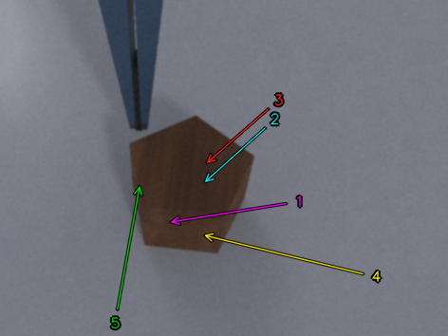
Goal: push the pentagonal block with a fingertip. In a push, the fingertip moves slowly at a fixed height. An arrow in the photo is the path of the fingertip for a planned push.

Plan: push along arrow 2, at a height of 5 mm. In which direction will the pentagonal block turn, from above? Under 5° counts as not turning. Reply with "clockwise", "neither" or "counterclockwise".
neither
